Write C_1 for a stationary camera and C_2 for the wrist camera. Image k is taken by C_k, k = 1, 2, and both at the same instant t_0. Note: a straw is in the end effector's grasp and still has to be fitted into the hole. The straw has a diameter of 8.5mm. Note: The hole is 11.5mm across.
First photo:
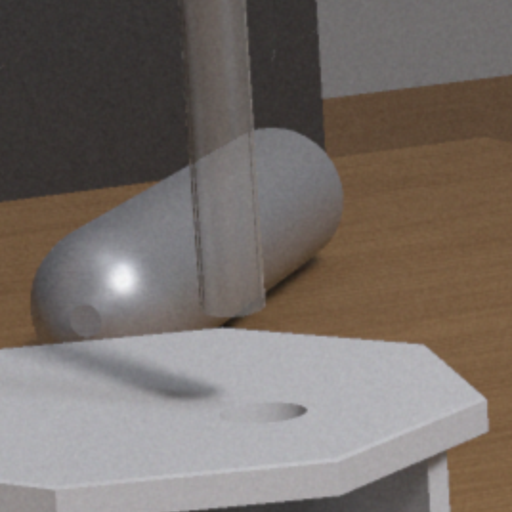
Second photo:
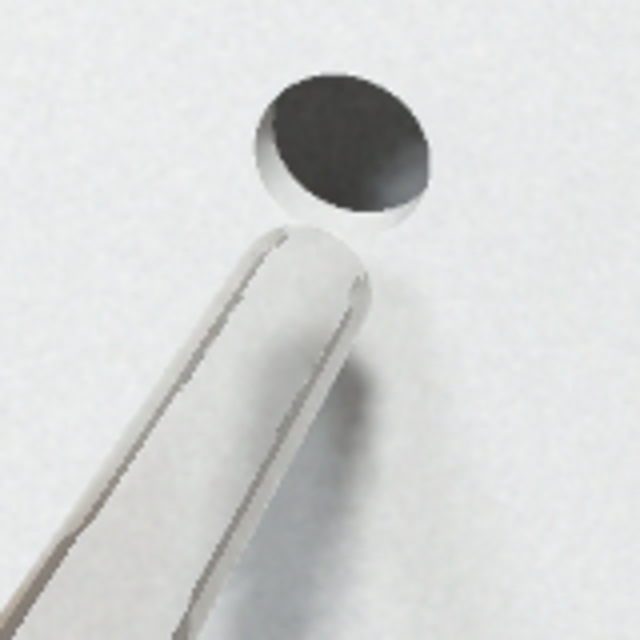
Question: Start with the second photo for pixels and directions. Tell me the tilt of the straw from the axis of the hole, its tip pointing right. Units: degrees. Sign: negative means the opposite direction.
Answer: -3
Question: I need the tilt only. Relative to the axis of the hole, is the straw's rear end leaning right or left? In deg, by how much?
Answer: 3 degrees right
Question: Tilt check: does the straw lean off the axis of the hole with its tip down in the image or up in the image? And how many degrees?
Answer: 5 degrees down
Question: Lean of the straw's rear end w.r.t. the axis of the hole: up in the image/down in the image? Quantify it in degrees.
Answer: 5 degrees up
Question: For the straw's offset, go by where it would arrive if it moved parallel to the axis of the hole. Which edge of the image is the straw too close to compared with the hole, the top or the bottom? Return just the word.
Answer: bottom
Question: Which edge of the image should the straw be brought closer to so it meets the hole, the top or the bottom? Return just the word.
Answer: top
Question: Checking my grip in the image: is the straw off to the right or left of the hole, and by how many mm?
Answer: Right, 1.3 mm
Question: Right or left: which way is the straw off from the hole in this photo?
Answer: It's off to the right.
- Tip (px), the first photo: (232, 307)
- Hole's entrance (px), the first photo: (263, 412)
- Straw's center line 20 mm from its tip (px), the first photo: (222, 157)
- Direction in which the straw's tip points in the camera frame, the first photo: [0.08, 0.96, 0.28]
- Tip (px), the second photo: (302, 290)
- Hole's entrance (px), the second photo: (341, 156)
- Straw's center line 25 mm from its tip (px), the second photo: (214, 435)
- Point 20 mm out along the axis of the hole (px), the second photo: (259, 271)
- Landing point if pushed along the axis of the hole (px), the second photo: (355, 211)
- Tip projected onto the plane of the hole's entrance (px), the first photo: (239, 410)
